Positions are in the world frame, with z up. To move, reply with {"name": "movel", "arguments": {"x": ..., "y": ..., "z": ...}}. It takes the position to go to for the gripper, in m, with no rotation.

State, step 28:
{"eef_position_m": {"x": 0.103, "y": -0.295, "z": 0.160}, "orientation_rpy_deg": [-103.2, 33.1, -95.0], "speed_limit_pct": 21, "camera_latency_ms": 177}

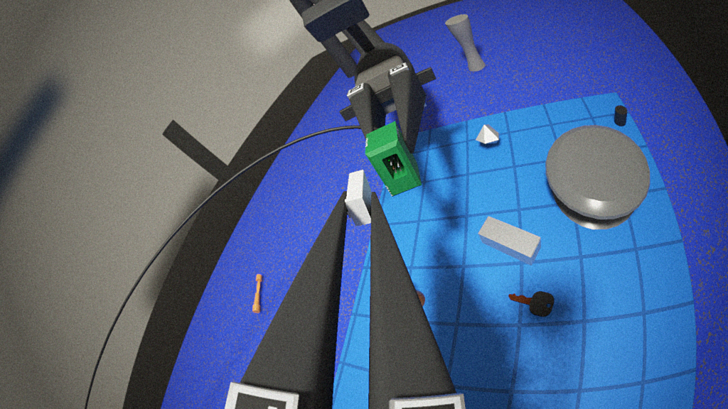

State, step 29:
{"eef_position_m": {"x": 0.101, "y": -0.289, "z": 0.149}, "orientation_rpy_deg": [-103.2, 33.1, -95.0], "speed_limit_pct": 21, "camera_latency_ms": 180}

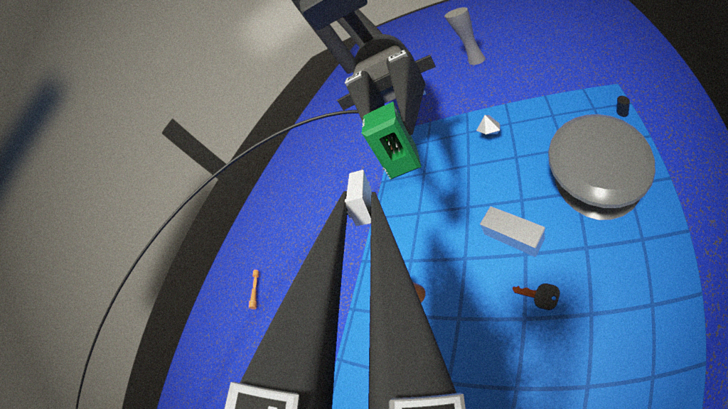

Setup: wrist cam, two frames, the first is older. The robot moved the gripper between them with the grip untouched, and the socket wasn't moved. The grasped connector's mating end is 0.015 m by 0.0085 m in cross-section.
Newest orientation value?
[-103.2, 33.1, -95.0]
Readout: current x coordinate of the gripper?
0.101
